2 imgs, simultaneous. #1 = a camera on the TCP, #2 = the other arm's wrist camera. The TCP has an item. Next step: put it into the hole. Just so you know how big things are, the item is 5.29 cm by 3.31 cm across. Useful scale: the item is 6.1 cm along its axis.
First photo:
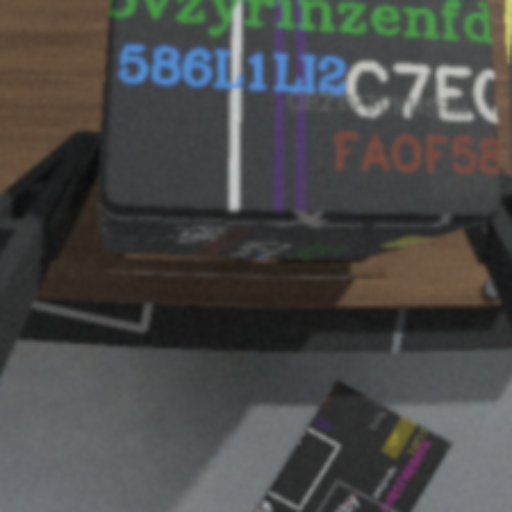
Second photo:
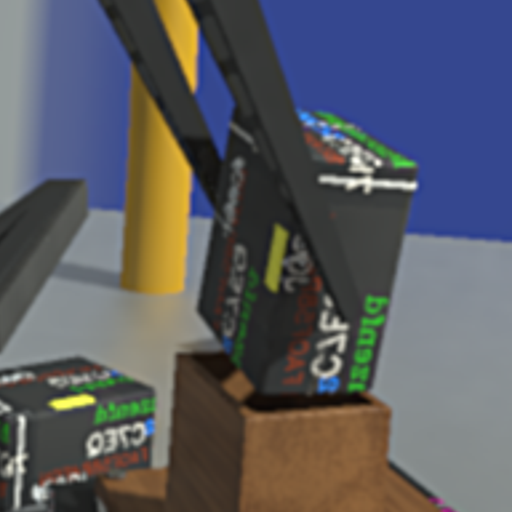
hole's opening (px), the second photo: (277,378)
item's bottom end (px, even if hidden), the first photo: (241,173)
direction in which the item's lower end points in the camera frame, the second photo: [-0.19, 0.97, 0.16]
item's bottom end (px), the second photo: (279,350)
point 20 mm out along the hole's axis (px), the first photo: (241,165)
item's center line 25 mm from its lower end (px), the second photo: (296,263)
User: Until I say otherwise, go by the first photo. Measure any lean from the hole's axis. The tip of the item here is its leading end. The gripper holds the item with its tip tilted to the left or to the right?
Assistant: The tip is tilted to the left.
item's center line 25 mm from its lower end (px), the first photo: (263,148)
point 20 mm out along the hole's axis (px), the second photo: (283,305)
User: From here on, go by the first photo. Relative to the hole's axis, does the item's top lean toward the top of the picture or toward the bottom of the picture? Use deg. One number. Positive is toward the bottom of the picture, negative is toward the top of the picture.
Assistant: -3
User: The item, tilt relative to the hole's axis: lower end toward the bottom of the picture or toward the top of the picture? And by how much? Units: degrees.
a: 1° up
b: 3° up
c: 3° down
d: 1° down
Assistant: c
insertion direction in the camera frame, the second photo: [-0.08, 1.00, 0.05]
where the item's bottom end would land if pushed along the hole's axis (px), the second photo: (277,377)
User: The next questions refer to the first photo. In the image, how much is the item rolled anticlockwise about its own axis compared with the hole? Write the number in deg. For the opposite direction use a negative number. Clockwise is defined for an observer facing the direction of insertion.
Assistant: 1
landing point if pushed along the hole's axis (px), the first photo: (241,178)
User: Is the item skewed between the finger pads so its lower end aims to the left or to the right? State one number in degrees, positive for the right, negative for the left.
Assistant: -10
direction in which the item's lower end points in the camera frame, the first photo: [-0.19, 0.29, 0.94]
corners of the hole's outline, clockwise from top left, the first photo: (115,93), (373,100), (373,263), (107,256)
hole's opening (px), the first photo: (242,178)
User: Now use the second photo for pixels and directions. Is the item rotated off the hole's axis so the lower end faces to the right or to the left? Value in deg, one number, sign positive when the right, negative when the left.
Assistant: -6
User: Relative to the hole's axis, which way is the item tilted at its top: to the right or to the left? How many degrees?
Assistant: 6° right
